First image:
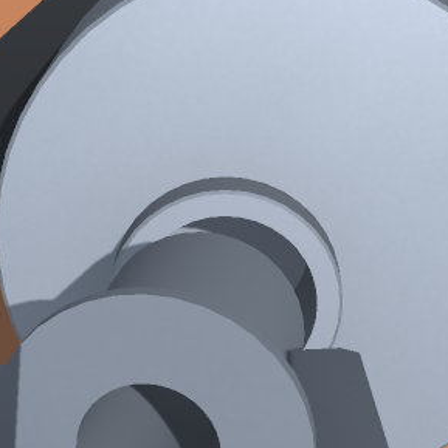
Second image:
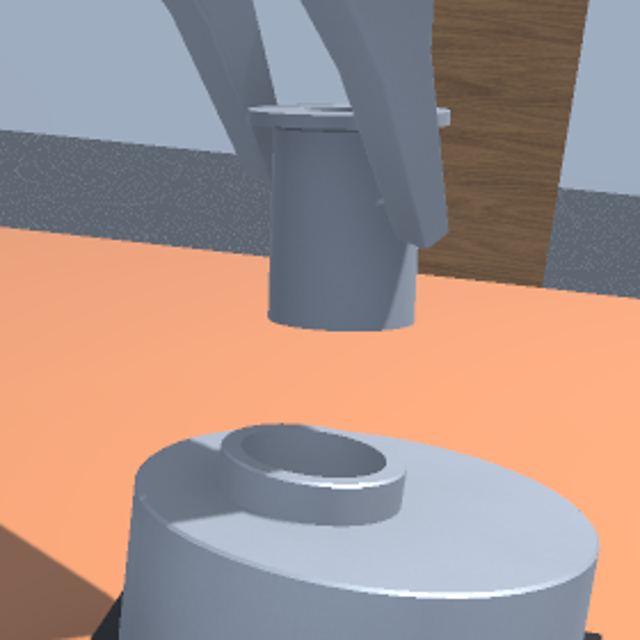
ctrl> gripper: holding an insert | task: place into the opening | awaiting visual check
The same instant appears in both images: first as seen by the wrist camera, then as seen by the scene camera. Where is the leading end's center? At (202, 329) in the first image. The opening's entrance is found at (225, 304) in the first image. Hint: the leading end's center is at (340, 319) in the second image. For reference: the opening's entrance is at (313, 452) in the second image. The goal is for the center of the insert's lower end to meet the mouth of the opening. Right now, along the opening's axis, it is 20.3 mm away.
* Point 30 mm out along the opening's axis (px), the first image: (222, 399)
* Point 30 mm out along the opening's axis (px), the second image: (338, 262)
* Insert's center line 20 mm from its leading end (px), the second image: (345, 188)
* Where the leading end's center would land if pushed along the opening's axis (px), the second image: (324, 444)
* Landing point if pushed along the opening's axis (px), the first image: (206, 272)
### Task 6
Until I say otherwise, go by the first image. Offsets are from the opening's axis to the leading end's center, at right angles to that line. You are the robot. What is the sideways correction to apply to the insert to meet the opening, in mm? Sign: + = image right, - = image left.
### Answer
+2.4 mm
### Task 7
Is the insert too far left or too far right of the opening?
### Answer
left
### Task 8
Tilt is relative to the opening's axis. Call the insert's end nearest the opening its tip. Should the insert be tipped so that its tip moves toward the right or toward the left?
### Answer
Its tip should move toward the left.
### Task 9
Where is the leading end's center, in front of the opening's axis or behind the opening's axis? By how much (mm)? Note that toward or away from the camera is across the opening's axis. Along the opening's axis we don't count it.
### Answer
In front, 4.0 mm
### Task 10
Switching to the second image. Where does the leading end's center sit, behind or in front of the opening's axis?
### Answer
Behind
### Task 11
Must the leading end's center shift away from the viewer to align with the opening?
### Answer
No
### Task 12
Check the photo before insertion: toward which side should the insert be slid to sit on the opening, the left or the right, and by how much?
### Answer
The left, 1.4 mm
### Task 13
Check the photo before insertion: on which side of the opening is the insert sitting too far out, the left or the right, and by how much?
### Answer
The right, 1.4 mm
